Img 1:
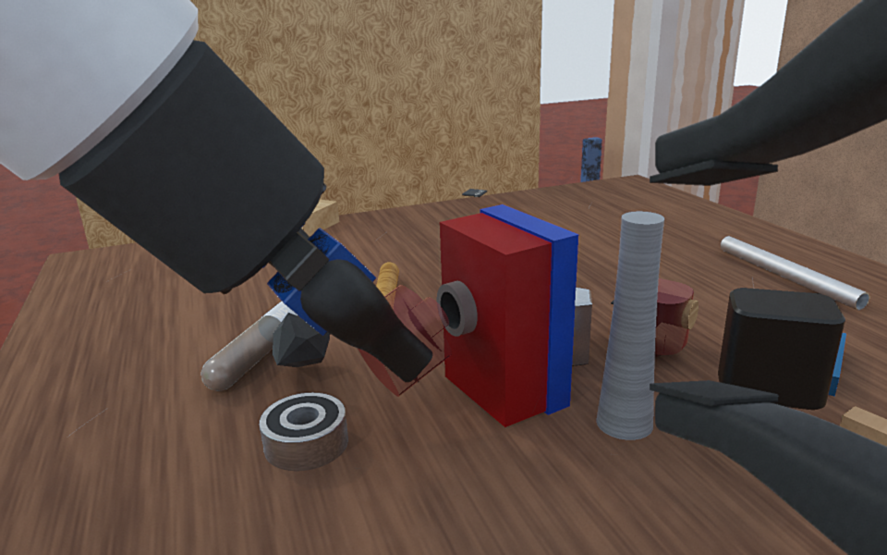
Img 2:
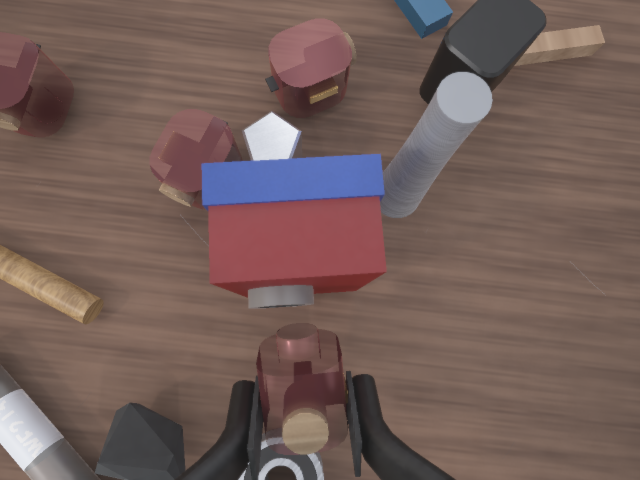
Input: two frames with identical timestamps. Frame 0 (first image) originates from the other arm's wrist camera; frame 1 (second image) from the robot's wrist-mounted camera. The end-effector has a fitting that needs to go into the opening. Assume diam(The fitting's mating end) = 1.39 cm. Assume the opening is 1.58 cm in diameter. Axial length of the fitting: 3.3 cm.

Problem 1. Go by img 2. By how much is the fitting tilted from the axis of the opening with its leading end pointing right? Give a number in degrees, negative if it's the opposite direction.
-3

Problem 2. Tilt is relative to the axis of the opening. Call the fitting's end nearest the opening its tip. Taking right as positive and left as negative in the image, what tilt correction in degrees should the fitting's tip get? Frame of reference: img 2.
3°

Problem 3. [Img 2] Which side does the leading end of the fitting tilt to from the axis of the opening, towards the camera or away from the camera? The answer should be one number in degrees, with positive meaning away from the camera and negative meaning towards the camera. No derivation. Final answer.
-22

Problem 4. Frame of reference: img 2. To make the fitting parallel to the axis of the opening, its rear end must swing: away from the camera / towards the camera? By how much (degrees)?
22 degrees towards

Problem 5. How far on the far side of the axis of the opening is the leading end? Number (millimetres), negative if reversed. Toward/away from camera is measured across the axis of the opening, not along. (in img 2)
-4.1

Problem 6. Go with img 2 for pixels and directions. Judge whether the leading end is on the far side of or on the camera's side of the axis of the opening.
Camera's side
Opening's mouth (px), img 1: [450, 310]
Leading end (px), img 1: [438, 310]
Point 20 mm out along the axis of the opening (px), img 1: [406, 322]
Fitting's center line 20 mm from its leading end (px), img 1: [398, 340]
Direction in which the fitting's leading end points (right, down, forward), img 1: [0.77, -0.56, 0.31]
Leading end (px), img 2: [296, 330]
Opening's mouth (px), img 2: [281, 306]
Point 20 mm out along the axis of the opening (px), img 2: [284, 367]
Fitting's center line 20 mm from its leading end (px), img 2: [302, 387]
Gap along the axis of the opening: 8.3 mm
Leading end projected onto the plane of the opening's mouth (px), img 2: [295, 304]
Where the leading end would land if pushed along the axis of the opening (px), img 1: [456, 305]
